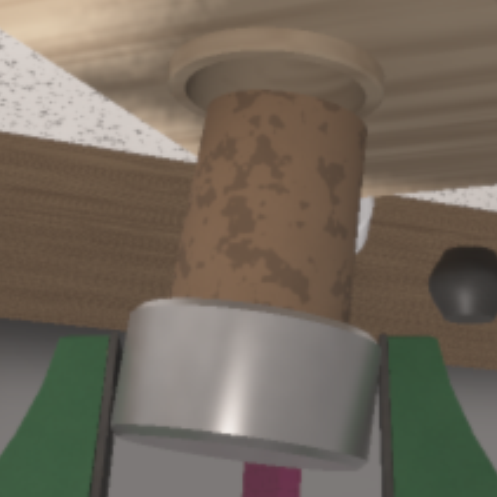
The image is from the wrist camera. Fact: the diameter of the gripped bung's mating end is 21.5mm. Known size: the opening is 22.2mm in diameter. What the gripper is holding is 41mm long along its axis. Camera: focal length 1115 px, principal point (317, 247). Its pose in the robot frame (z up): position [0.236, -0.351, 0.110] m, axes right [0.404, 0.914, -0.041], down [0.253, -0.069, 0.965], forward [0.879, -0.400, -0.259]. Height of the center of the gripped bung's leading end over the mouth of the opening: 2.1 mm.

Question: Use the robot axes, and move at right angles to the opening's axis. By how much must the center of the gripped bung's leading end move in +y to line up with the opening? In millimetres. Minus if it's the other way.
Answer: 0.1

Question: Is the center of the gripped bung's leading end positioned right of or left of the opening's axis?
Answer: right

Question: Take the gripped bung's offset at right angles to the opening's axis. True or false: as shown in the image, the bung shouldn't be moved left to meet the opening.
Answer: False

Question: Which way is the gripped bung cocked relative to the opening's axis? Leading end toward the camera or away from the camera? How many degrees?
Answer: toward, 1 degree

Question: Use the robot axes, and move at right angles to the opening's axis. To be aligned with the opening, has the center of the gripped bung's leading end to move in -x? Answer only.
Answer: yes

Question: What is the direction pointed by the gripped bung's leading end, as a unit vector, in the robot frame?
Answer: [0.03, 0.09, -1.00]

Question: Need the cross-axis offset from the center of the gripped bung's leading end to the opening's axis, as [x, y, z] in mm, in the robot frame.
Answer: [-3.8, 0.1, 0.0]

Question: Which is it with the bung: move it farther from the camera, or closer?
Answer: Move it closer to the camera, 3.4 mm.

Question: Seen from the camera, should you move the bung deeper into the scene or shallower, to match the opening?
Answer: Shallower

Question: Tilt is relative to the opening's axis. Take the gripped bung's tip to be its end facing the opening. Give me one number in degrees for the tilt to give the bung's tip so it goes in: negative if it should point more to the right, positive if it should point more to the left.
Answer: +5°

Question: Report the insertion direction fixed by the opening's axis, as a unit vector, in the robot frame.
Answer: [0.00, 0.00, -1.00]

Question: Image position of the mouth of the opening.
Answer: (275, 95)

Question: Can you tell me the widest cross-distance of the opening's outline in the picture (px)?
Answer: 181 px

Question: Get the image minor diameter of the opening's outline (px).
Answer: 70 px

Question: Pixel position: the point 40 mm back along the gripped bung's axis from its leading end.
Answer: (239, 443)

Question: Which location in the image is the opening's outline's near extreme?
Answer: (277, 57)

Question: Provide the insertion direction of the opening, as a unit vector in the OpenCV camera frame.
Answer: [0.04, -0.97, 0.26]

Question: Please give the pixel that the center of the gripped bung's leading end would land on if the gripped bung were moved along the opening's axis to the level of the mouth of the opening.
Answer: (288, 106)
